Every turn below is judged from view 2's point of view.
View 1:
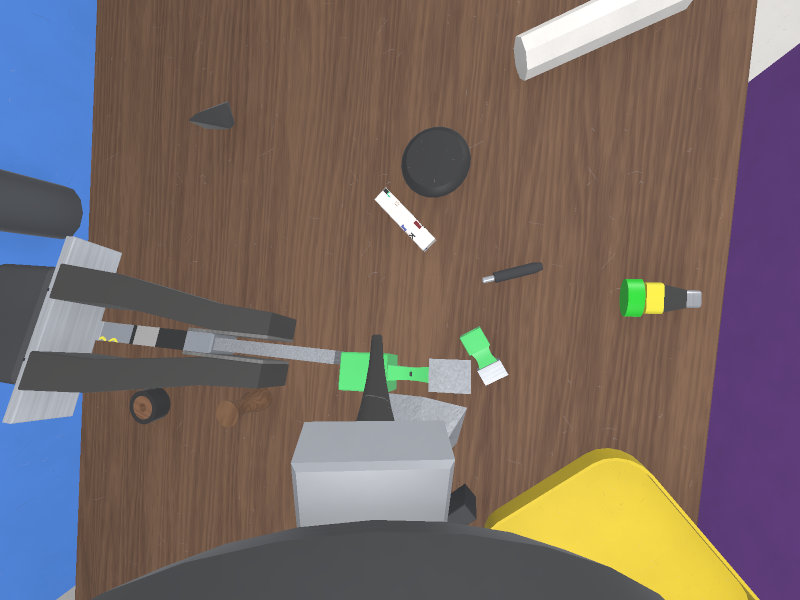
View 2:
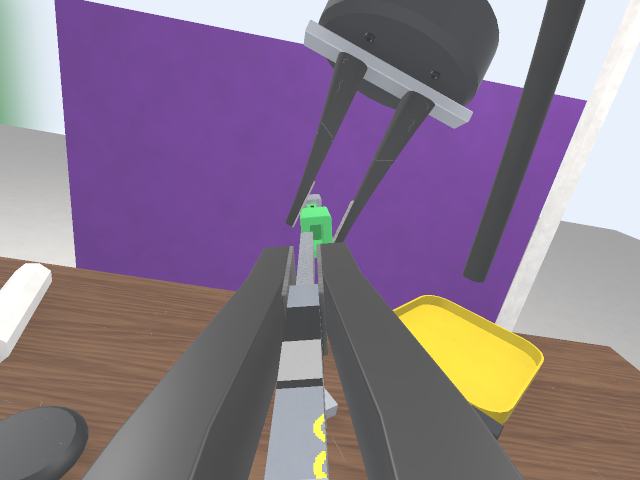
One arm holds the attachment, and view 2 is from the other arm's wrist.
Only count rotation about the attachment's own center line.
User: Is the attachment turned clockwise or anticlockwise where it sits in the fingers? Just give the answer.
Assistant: anticlockwise

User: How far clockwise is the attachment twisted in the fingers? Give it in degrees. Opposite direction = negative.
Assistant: -30
